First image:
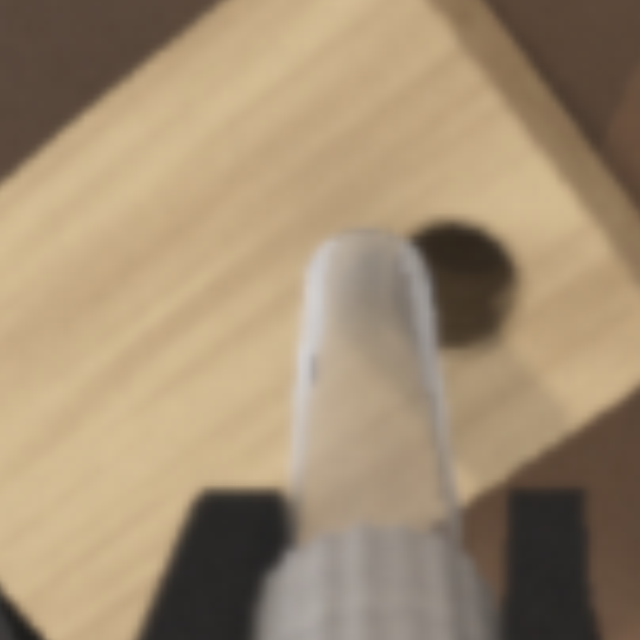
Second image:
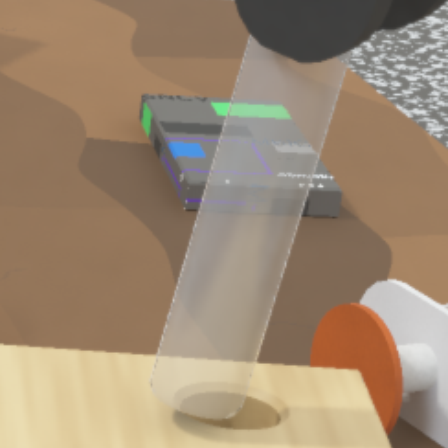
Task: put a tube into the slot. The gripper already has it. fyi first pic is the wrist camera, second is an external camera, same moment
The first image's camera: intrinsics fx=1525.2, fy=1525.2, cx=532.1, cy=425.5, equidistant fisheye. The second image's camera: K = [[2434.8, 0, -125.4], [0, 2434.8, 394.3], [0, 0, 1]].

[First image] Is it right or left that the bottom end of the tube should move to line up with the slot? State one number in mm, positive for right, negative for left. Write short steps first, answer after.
Leading end at (366, 283), slot at (452, 289)
Gap along the axis ≈ 2.7 mm
Pushed straight in, it lands at (370, 276)
Its miss has a component of 82.4 px left
Scale that way ≈ 10.78 px/mm
Offset = 82.4 / 10.78 = 7.6 mm
=> 7.6
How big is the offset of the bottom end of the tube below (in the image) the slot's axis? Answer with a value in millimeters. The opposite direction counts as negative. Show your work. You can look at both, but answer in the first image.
Leading end at (366, 283), slot at (452, 289)
Gap along the axis ≈ 2.7 mm
Pushed straight in, it lands at (370, 276)
Its miss has a component of 12.5 px toward the top of the picture
Scale that way ≈ 10.51 px/mm
Offset = 12.5 / 10.51 = 1.2 mm
=> -1.2
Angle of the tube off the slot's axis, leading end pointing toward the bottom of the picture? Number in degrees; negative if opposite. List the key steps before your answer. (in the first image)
Leading end at (366, 283)
50 mm back along its center line: (374, 562)
If it were straight, that would be at (275, 486)
The difference has a component of 79.4 px toward the bottom of the picture
At about 15.29 px/mm, that's 79.4 / 15.29 = 5.2 mm
Its tail end leans asin(5.2 / 50) = 6° that way, so its leading end points toward the top of the picture
=> -6
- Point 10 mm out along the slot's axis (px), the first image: (446, 317)
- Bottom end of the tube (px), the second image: (193, 400)
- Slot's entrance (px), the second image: (231, 405)
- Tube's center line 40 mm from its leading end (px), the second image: (290, 77)
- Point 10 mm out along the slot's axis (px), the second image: (242, 328)
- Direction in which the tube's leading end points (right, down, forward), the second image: [-0.22, 0.90, 0.37]
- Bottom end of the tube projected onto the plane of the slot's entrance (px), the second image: (190, 421)
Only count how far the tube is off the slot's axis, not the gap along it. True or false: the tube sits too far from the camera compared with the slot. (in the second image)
False
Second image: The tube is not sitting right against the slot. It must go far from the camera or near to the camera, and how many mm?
Far from the camera, by 6.3 mm.
